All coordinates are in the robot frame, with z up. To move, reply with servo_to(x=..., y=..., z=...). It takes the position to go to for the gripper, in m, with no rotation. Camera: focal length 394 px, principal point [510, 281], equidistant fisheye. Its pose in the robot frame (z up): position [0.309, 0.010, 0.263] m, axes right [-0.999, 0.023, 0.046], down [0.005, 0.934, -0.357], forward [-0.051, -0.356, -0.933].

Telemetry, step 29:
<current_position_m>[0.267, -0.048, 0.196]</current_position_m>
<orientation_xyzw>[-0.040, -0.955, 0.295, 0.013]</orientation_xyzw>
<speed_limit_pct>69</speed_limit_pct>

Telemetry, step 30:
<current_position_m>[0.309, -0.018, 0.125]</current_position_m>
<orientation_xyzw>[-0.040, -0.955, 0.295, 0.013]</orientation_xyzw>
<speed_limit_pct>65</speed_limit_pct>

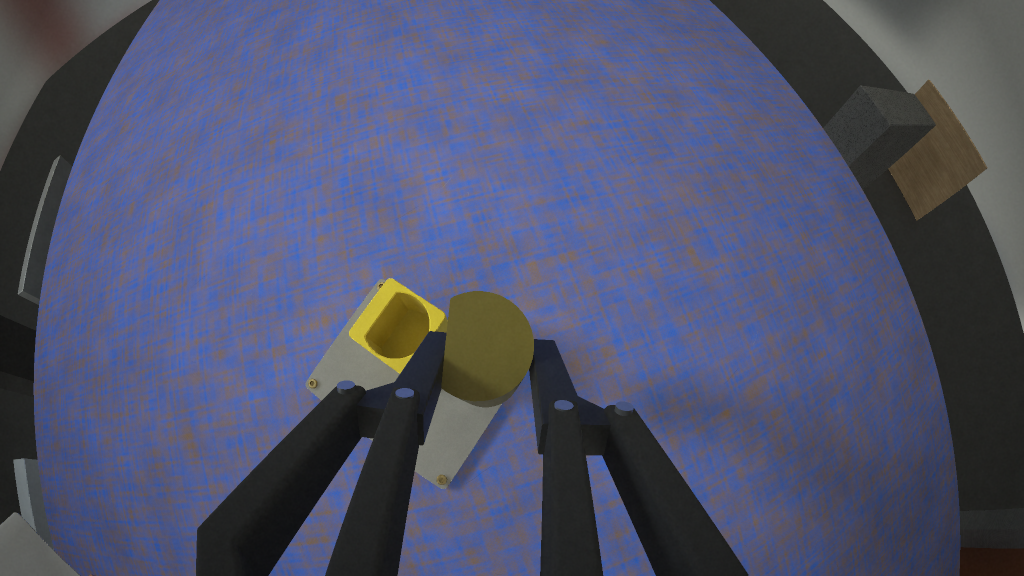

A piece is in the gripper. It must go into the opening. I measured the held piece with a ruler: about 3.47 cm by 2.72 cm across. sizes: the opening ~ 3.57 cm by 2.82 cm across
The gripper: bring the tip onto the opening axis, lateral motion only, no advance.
servo_to(x=0.355, y=-0.043, z=0.125)

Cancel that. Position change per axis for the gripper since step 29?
[0.042, 0.030, -0.071]

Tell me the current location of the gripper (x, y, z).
[0.309, -0.018, 0.125]
